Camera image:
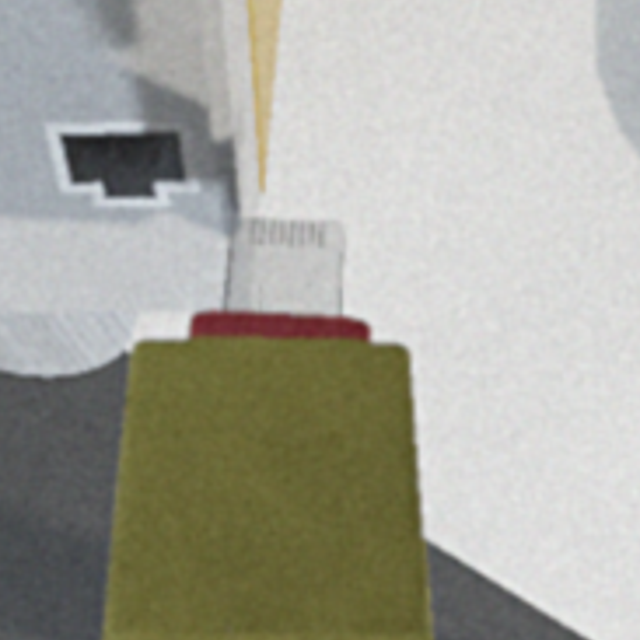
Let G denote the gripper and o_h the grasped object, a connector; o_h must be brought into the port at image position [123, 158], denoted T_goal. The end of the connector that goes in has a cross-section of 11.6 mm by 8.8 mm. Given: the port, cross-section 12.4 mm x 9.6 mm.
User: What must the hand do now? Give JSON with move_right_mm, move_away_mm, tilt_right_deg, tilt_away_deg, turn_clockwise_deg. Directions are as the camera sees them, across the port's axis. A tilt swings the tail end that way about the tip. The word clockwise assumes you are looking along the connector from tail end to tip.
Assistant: {"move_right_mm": -17.9, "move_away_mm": -6.4, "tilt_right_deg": 0, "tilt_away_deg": 0, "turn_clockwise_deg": -4}
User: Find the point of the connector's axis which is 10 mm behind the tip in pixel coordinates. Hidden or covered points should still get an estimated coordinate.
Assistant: (282, 312)
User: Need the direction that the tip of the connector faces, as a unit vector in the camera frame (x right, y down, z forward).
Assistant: [0.01, -0.84, 0.54]
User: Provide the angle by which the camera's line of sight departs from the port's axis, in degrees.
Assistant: 45°
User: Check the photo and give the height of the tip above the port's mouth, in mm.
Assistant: 2.4 mm
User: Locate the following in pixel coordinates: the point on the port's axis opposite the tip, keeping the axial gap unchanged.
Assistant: (119, 174)
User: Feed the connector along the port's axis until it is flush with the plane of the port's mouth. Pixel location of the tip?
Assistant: (288, 221)
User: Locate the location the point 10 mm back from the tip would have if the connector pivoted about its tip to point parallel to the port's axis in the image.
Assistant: (282, 312)
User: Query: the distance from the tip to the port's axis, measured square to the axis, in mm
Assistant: 19.0 mm
